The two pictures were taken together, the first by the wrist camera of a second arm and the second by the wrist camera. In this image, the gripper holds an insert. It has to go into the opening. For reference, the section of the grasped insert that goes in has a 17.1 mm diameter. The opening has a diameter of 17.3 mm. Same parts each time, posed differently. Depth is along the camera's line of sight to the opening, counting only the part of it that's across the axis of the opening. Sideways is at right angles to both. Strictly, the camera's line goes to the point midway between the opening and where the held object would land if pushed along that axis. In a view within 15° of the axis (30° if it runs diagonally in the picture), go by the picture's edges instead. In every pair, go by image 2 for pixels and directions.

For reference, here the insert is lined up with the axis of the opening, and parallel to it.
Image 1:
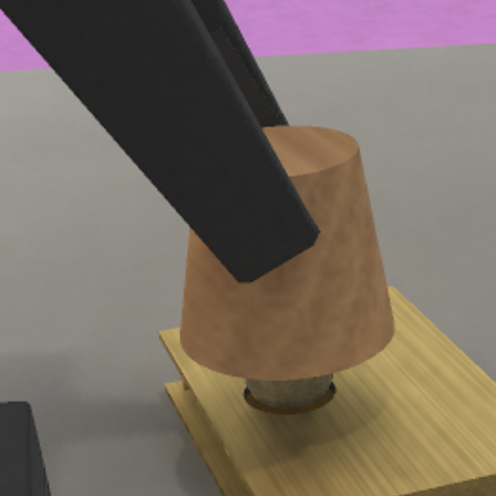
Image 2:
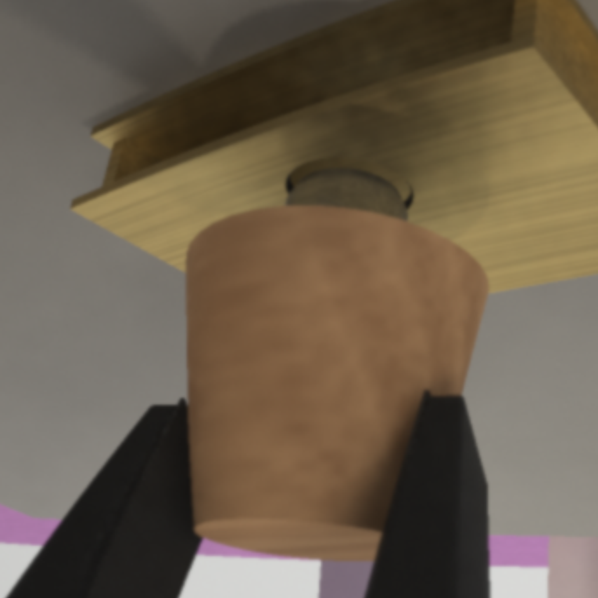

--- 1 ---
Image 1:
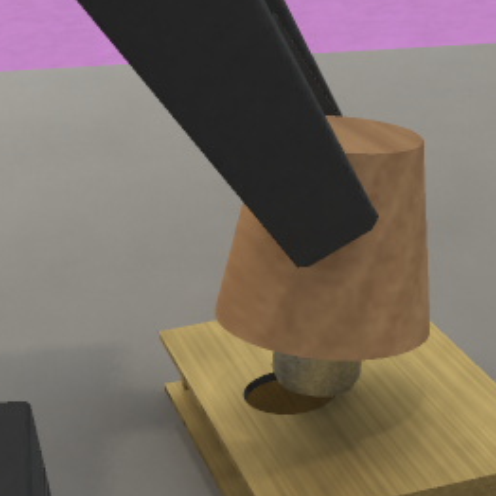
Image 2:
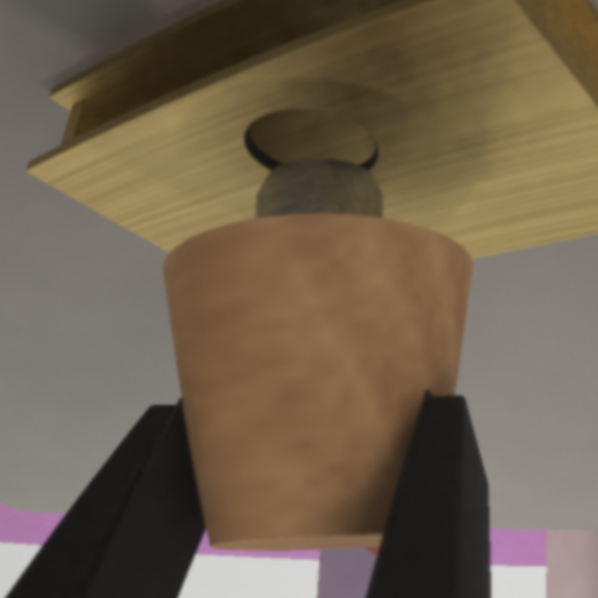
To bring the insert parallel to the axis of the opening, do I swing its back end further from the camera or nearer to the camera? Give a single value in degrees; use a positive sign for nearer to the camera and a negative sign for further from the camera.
5

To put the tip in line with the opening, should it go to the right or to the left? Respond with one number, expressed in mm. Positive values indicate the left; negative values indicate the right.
2

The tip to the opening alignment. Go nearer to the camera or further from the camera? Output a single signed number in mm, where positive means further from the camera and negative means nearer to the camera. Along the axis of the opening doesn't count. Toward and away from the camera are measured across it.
-5
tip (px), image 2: (319, 181)
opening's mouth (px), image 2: (310, 147)
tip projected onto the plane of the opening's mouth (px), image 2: (322, 167)

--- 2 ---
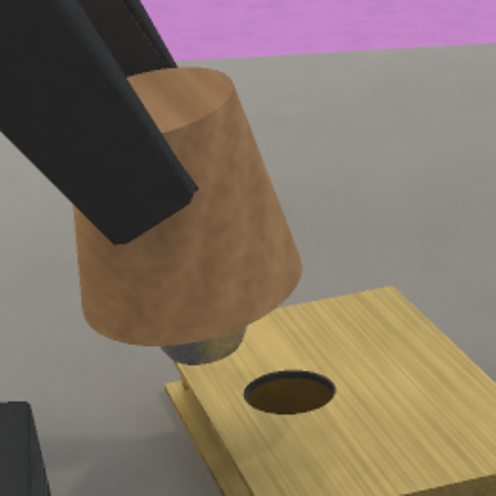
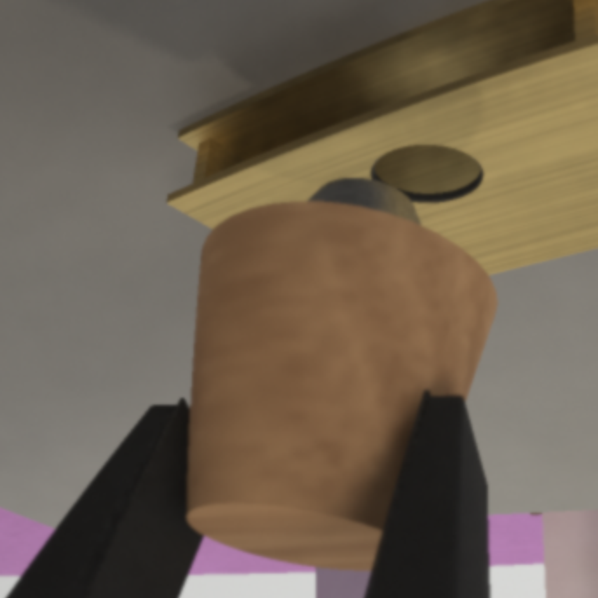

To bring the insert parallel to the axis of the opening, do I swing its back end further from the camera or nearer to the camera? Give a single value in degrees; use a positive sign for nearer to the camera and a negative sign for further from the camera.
-4

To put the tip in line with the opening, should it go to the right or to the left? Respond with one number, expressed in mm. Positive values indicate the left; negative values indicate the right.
-9

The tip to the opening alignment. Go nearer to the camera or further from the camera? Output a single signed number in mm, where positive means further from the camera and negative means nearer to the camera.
13
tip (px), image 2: (365, 208)
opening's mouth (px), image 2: (427, 175)
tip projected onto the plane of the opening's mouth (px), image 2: (371, 126)
